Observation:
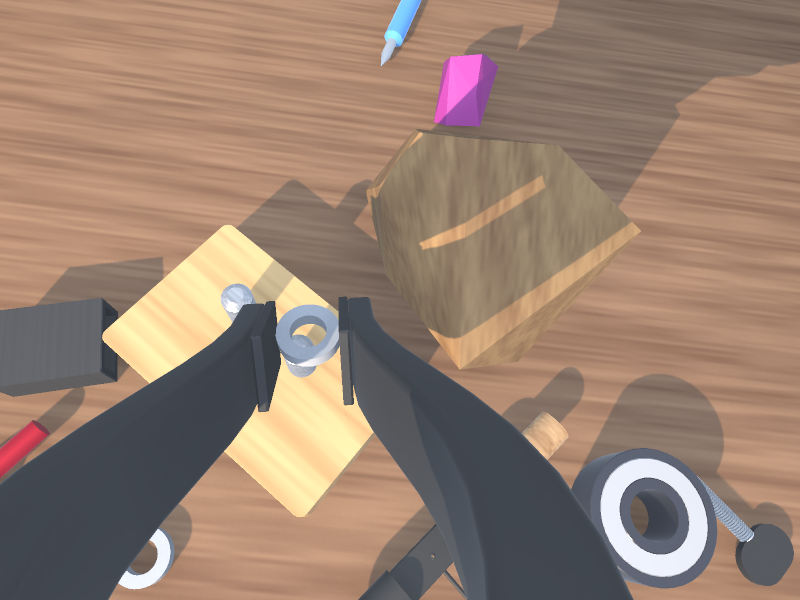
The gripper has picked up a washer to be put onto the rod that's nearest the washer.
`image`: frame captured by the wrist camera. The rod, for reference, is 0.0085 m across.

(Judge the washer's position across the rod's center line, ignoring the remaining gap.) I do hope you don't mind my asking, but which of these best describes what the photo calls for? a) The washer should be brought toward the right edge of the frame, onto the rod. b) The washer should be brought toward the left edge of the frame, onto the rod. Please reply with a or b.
b
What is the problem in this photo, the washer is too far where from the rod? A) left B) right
B
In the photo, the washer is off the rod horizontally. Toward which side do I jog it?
The left side
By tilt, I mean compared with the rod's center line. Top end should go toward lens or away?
toward
